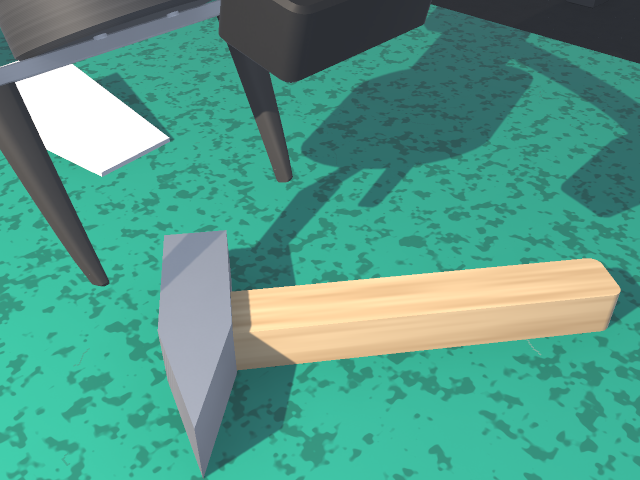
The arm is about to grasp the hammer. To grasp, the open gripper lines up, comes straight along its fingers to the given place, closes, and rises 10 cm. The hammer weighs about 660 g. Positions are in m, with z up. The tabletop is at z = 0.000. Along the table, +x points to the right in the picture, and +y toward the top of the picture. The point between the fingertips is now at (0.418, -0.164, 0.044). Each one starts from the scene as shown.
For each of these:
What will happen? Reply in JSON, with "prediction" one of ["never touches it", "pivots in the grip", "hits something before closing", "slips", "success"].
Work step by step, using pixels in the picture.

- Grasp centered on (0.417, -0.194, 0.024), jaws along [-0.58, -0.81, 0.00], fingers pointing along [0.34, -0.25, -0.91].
Open fingertips: (103, 379) and (271, 247)
Their height above the table: 0.024 m
Way in: clear.
The fingers overlap it by 0.008 m from their tips.
Width at the pads: 0.050 m
Once gripped, the pads press on it about 30° from head-on.
Weight: about 660 g
Center of mass: (219, 320)
That's more twist than the pads can resist.
Answer: {"prediction": "pivots in the grip"}

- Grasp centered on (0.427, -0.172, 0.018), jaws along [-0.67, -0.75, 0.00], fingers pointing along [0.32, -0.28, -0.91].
Open fingertips: (134, 341) and (301, 233)
Their height above the table: 0.018 m
Way in: clear.
The fingers overlap it by 0.014 m from their tips.
Width at the pads: 0.049 m
Once gripped, the pads press on it about 20° from head-on.
Weight: about 660 g
Center of mass: (219, 320)
That's more twist than the pads can resist.
Answer: {"prediction": "pivots in the grip"}
